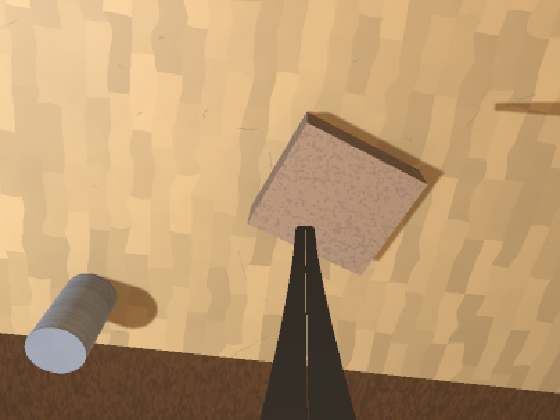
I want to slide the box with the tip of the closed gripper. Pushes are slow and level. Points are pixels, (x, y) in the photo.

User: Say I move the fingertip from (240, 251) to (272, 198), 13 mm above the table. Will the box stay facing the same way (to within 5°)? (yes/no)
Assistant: no
